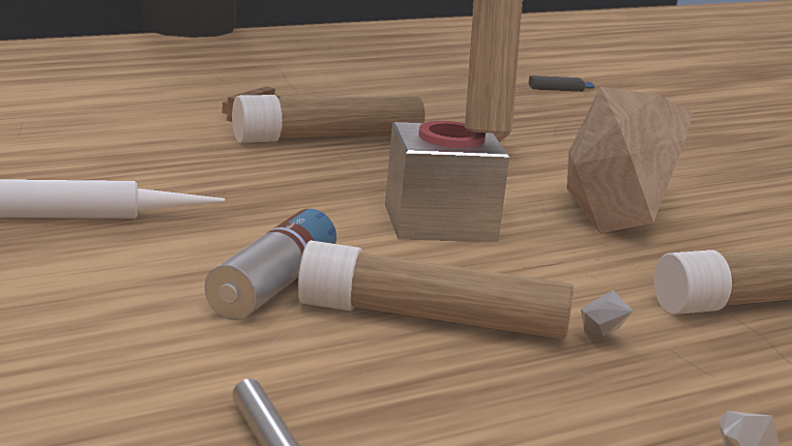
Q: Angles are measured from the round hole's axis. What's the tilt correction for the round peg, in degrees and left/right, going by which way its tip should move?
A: 2° left
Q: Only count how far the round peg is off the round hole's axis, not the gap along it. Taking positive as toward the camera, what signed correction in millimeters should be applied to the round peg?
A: -3 mm
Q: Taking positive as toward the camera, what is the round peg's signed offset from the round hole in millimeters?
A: +3 mm
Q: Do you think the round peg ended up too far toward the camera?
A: Yes
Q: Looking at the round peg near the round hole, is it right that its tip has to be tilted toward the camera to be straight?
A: No
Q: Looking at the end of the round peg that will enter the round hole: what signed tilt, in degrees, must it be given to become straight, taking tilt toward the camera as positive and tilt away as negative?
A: -12°
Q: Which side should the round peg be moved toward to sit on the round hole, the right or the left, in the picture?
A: left
